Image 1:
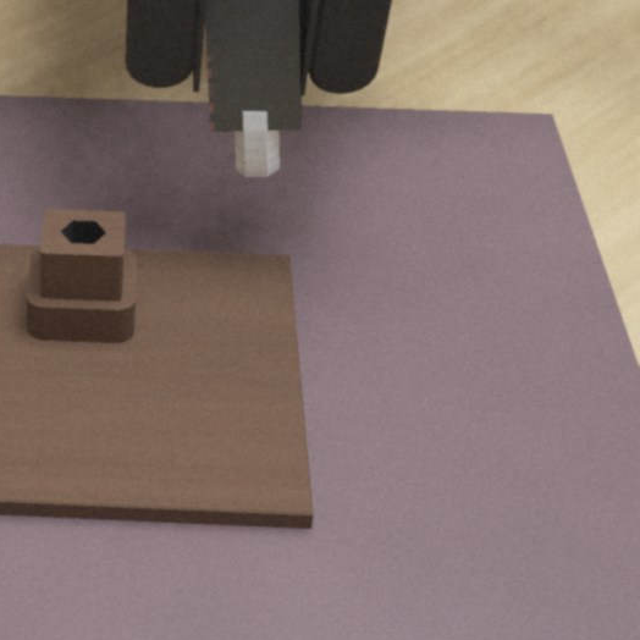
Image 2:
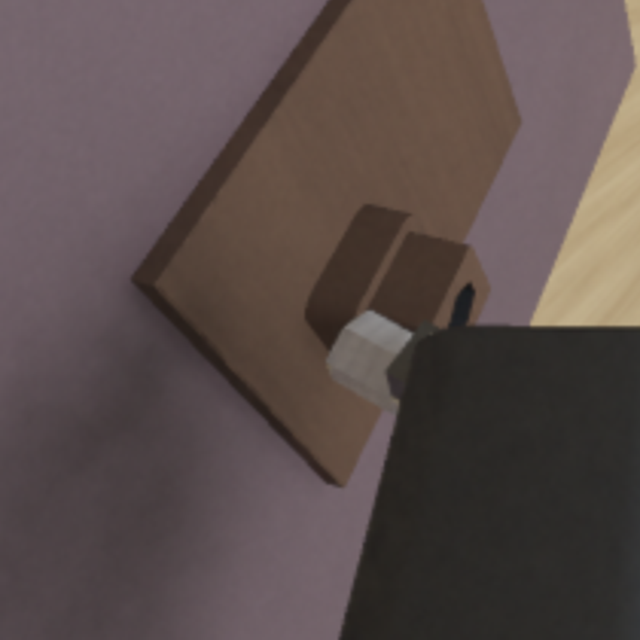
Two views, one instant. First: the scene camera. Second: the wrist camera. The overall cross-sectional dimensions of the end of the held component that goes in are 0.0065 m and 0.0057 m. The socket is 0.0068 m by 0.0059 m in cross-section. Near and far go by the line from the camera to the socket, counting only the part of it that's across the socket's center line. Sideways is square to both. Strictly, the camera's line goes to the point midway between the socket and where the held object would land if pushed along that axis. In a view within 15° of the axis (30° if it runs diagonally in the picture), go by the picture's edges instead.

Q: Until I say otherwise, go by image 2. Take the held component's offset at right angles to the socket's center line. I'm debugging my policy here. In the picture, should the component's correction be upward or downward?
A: Upward

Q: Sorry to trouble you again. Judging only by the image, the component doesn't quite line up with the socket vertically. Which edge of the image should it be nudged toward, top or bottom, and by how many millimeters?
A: Top, 5.7 mm

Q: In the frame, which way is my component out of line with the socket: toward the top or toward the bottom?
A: bottom

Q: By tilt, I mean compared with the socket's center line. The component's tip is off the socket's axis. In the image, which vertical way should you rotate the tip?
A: Down

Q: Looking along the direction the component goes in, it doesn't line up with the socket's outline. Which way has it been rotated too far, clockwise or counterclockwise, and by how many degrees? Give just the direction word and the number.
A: clockwise 6

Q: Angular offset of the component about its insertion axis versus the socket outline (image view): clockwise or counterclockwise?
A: clockwise

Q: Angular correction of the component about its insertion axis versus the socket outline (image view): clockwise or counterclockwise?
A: counterclockwise

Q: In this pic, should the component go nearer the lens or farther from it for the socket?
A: Farther
